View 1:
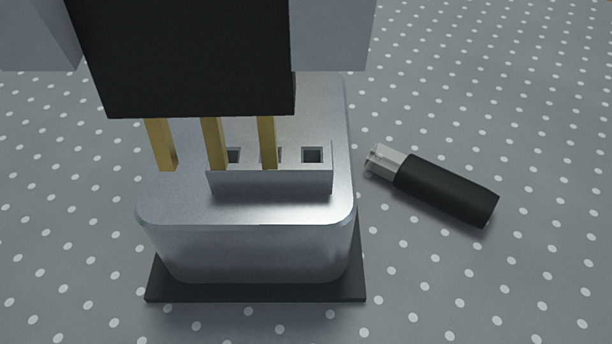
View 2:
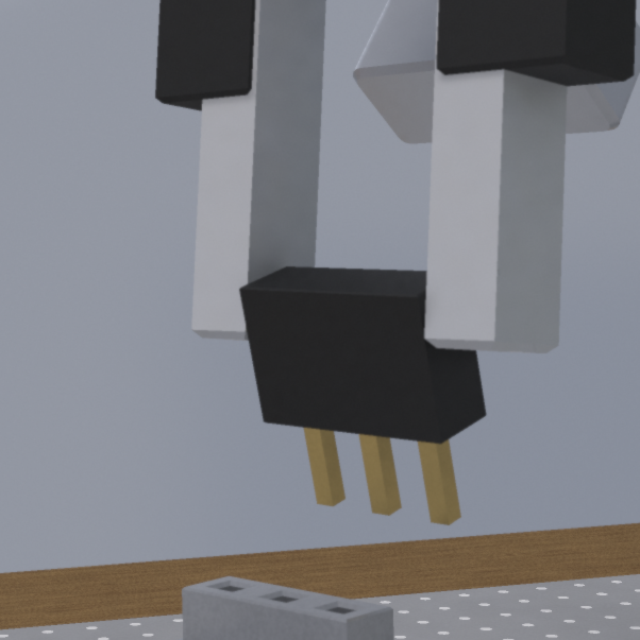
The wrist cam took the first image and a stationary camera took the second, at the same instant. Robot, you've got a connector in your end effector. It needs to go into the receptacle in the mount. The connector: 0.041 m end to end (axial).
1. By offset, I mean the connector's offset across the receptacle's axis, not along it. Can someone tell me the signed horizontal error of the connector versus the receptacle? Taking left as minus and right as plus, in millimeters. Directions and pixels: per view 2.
+17.6 mm
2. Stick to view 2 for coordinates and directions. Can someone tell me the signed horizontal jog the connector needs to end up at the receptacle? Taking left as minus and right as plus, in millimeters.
-17.6 mm
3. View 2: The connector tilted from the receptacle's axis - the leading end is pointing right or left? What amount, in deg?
Right, 8°
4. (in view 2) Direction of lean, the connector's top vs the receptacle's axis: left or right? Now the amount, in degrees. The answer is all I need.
Left, 8°
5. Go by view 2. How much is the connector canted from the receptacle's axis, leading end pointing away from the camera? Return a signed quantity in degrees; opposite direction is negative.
12
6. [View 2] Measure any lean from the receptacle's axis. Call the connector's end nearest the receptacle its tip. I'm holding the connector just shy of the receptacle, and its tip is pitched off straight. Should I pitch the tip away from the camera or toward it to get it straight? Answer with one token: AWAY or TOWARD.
TOWARD
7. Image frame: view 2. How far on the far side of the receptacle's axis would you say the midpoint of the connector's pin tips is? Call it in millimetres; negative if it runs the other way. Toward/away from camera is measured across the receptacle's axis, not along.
5.9
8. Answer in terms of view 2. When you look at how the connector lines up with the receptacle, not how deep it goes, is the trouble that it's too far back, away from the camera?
Yes
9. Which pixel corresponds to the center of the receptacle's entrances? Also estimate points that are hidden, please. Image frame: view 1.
(270, 154)
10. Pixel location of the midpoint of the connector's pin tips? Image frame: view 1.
(219, 166)
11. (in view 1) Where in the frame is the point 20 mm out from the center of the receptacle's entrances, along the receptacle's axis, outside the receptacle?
(264, 101)
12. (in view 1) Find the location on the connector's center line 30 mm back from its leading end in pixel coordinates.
(194, 37)
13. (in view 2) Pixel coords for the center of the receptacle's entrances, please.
(284, 596)
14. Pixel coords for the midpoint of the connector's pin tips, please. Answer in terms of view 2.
(386, 510)
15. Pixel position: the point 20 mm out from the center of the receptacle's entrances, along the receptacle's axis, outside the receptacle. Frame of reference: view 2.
(281, 478)
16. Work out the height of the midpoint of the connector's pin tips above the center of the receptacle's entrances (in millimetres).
13.5 mm
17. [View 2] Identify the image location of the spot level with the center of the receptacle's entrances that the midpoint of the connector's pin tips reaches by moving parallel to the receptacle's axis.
(388, 589)
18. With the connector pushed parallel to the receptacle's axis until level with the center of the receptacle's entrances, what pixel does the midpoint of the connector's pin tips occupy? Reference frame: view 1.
(229, 199)
